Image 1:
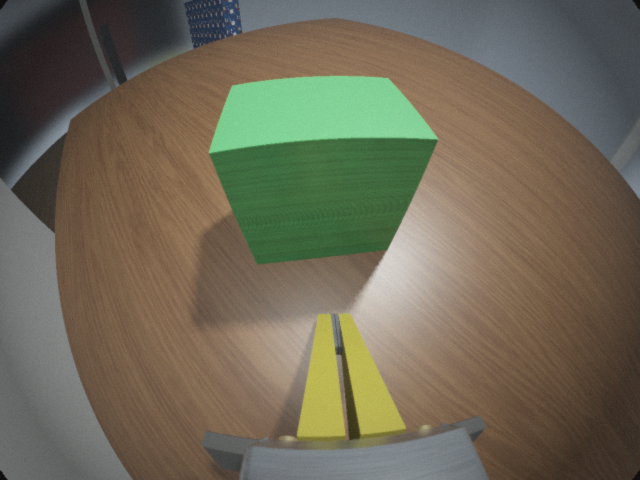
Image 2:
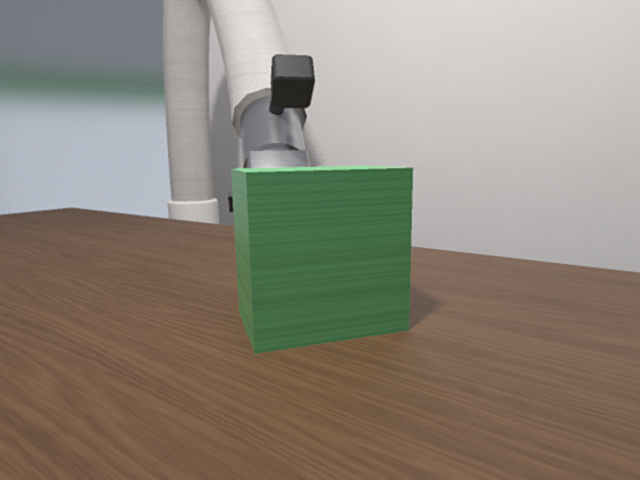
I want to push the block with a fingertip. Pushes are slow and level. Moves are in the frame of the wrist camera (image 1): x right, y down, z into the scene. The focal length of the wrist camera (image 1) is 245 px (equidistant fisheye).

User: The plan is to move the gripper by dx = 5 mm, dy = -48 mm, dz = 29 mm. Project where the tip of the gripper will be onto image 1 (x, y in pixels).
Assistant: (339, 233)

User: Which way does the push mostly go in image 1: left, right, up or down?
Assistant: up

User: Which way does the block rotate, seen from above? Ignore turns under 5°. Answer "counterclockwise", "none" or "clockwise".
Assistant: counterclockwise
